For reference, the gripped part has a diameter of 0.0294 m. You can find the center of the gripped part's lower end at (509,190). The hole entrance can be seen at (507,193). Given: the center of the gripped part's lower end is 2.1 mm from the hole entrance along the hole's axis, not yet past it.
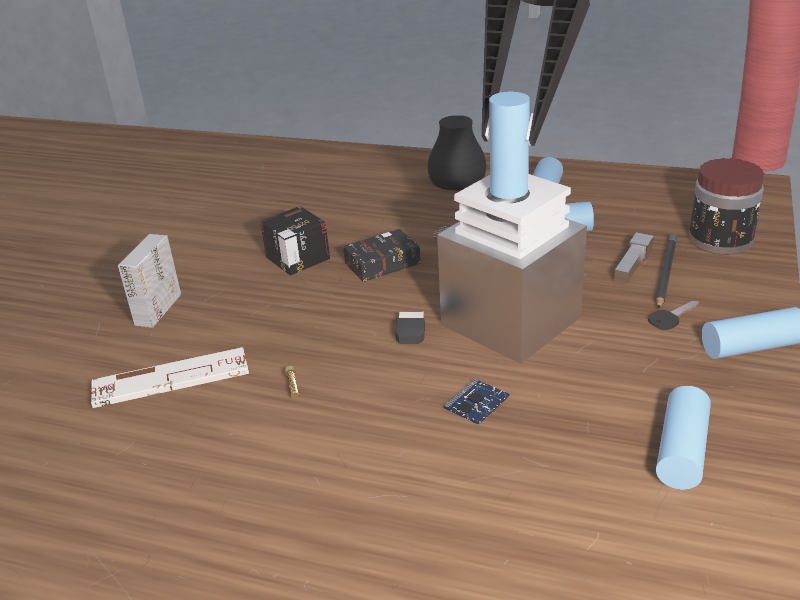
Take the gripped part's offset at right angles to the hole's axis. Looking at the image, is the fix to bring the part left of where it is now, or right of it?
The fix is to bring it left.
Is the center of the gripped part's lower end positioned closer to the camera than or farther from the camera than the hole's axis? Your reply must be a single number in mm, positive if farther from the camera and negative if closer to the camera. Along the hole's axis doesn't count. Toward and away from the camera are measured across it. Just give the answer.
1.0
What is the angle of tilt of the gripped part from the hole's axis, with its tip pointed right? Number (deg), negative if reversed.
0
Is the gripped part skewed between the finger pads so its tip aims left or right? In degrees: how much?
0°
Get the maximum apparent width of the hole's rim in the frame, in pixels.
45 px
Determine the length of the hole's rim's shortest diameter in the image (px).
20 px
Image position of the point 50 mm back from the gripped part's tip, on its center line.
(509,130)
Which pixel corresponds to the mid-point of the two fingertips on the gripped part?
(507,140)
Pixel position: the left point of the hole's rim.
(484,193)
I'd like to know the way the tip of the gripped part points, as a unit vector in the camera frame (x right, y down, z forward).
[0.06, 0.83, 0.55]
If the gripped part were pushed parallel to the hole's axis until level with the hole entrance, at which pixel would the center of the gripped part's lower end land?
(508,192)
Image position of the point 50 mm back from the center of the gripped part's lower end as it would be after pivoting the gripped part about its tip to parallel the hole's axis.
(509,130)
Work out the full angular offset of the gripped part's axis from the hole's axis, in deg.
0°
